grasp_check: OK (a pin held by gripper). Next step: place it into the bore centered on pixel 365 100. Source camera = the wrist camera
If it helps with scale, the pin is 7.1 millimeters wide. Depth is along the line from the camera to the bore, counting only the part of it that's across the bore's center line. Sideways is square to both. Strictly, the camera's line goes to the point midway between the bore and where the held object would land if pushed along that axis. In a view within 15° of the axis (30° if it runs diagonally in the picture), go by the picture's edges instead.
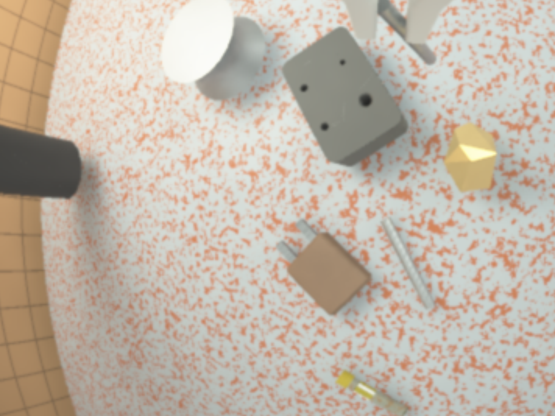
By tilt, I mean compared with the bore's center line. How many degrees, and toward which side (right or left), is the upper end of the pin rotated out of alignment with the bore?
11° to the left
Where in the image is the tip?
(430, 58)
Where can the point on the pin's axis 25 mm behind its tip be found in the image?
(415, 41)
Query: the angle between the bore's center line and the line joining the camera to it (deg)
21°
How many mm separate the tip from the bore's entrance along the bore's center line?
Unclear at this size: about 12 to 34 mm. A closer look would settle it.
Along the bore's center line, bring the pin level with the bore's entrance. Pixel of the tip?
(432, 70)
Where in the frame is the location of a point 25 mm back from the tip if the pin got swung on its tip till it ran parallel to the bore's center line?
(426, 39)
